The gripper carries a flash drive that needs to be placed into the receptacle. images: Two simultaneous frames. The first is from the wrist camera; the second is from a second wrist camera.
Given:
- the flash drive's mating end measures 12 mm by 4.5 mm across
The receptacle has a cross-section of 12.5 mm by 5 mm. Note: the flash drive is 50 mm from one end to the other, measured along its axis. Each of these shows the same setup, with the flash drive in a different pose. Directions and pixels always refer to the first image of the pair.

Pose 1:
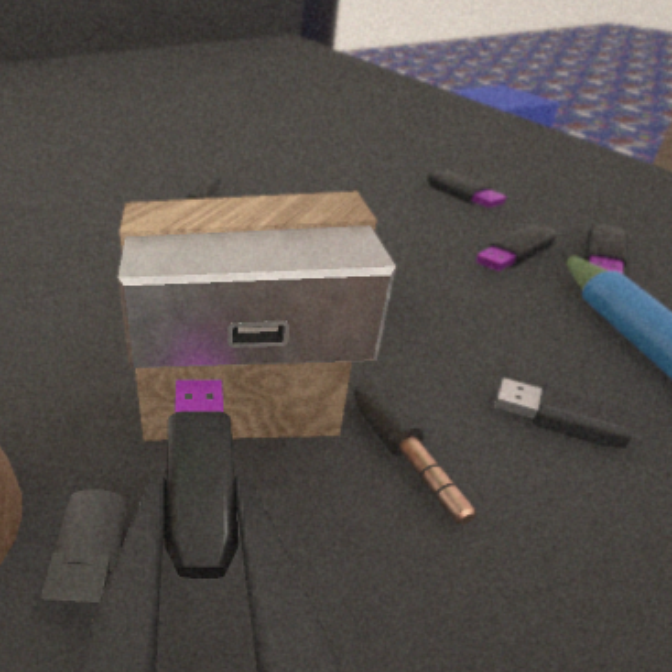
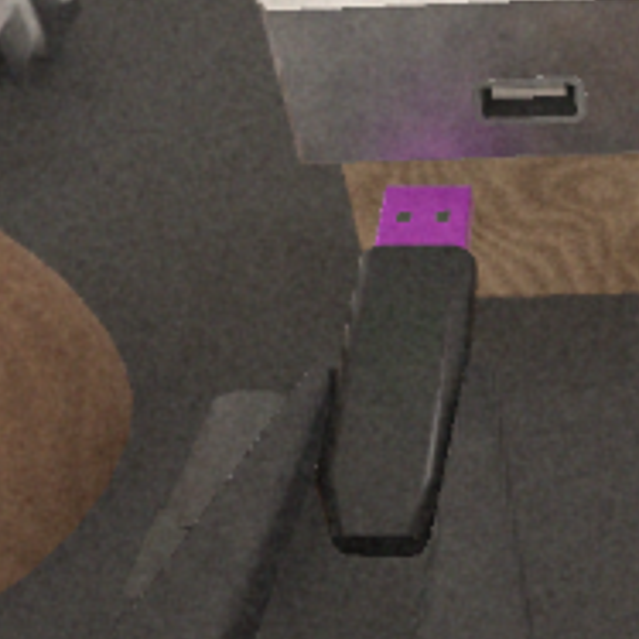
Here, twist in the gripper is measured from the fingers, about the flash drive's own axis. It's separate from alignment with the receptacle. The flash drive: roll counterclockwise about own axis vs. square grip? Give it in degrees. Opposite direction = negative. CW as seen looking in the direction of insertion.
0
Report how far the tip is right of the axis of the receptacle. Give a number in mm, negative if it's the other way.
-16.2
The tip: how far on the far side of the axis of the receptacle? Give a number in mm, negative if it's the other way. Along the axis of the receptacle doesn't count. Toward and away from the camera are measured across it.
13.7

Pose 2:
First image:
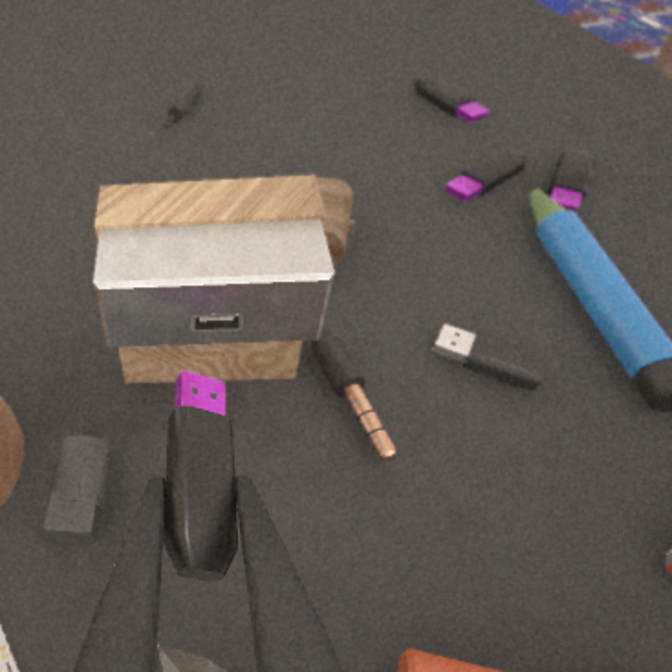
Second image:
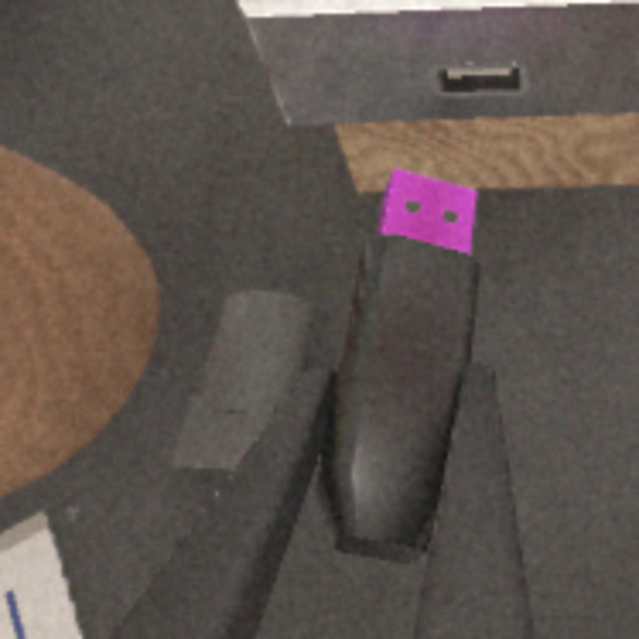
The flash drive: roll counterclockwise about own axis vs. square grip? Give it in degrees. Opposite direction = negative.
-26
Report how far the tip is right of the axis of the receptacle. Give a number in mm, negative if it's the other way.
-5.3
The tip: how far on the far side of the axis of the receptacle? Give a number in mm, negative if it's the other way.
-1.8
